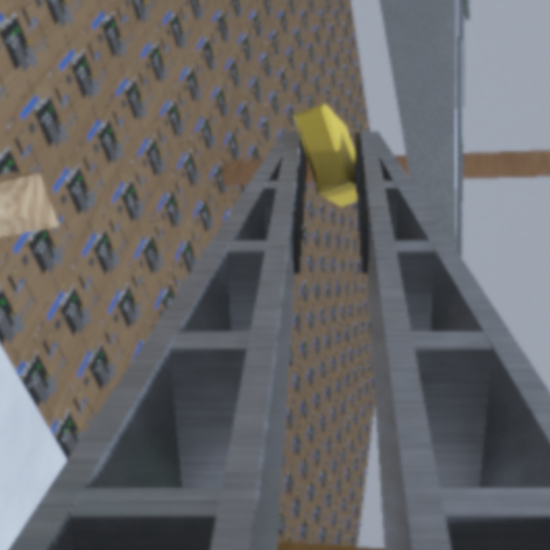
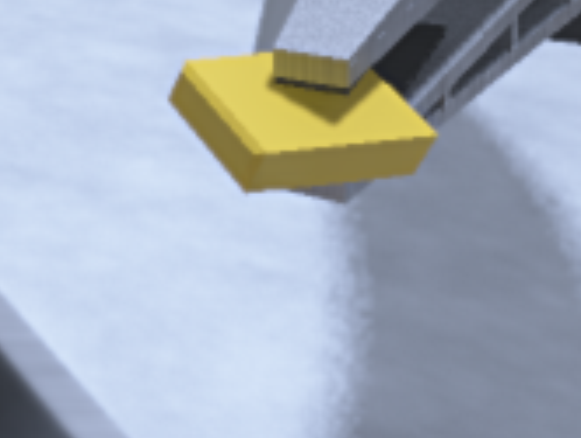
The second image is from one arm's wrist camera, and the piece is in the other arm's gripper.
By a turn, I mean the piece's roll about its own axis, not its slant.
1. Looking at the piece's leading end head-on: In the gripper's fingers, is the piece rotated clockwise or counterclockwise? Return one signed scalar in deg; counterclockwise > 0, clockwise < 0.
-18.4
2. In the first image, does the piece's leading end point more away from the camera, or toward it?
away
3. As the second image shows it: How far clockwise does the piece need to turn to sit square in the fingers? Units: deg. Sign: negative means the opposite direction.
-18.4
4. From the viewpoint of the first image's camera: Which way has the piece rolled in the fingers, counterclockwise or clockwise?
counterclockwise
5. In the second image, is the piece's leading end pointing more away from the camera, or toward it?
toward
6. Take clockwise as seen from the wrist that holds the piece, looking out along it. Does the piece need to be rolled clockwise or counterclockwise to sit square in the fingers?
clockwise
